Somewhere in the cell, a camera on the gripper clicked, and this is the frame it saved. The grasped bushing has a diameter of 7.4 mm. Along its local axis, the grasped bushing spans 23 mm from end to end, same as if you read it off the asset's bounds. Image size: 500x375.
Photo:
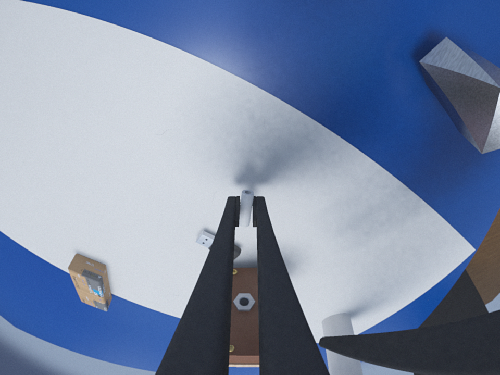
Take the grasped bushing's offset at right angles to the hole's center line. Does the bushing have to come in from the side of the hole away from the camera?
Yes

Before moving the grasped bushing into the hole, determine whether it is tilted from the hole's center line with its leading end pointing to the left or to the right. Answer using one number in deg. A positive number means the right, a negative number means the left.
-7

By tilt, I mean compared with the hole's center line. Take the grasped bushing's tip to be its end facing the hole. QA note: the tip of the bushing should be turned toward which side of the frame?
Right

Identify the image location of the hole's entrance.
(244, 301)

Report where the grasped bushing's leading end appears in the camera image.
(243, 223)

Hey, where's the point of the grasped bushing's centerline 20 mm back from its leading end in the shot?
(247, 196)

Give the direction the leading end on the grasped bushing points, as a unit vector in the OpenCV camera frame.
[-0.11, 0.88, 0.46]

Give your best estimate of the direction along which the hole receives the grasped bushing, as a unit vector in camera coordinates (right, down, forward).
[0.00, 0.82, 0.57]

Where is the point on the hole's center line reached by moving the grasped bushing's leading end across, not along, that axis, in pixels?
(242, 246)

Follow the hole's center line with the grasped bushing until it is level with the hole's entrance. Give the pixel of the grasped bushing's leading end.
(245, 282)
